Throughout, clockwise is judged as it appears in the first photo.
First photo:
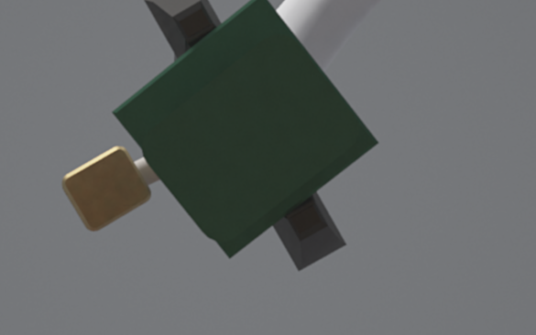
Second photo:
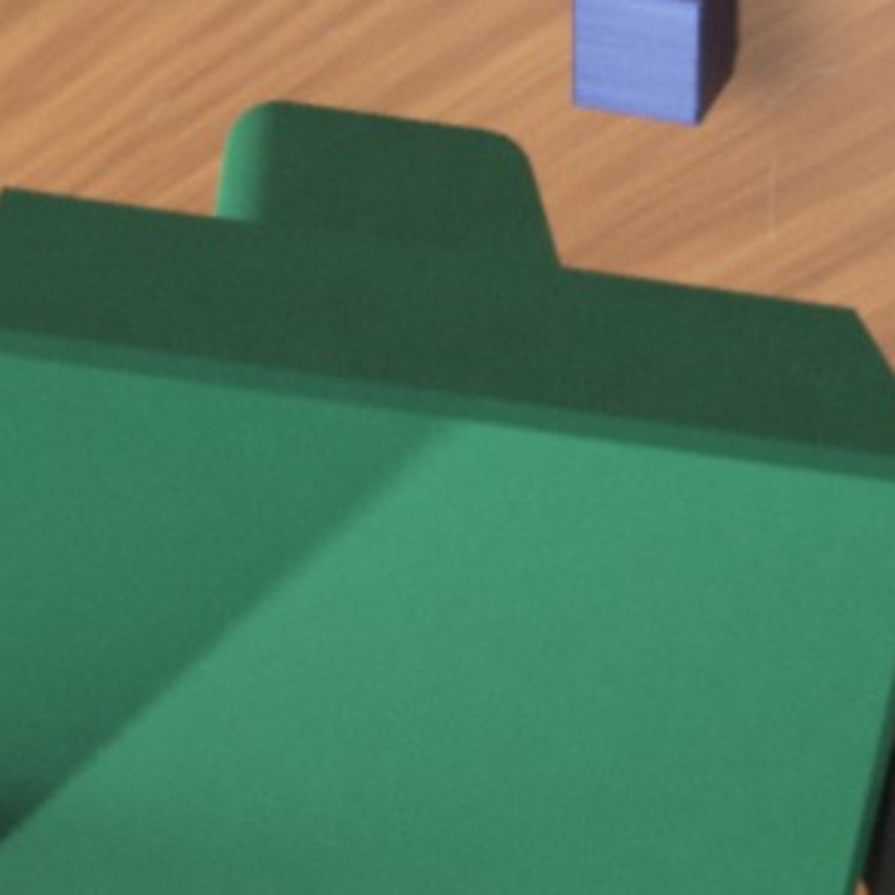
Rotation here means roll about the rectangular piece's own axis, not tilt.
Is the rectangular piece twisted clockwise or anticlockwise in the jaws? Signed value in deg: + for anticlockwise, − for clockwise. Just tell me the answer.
9

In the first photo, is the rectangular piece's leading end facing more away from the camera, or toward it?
toward
